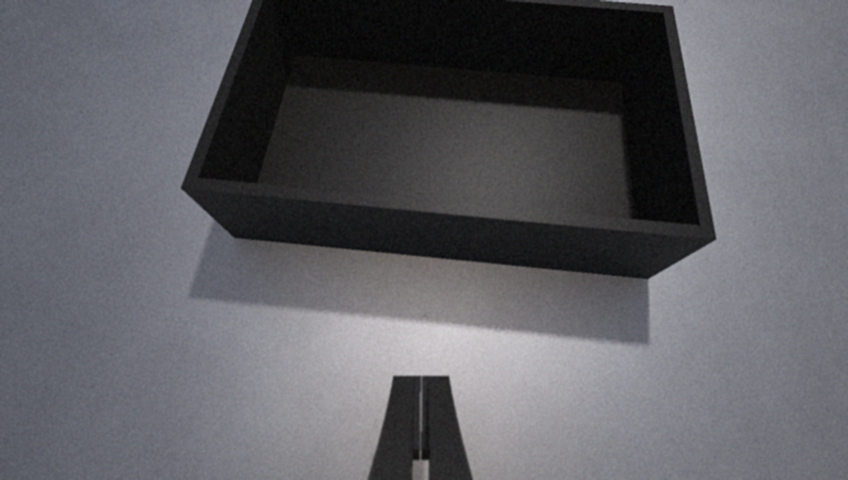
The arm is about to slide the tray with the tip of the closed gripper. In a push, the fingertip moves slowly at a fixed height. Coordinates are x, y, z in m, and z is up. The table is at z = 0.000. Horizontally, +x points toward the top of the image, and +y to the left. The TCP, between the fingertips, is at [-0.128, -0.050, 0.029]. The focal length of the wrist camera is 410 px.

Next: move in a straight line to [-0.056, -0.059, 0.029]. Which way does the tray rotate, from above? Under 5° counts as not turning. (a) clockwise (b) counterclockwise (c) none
c

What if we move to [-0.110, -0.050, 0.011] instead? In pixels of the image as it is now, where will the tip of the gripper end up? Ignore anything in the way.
[421, 328]
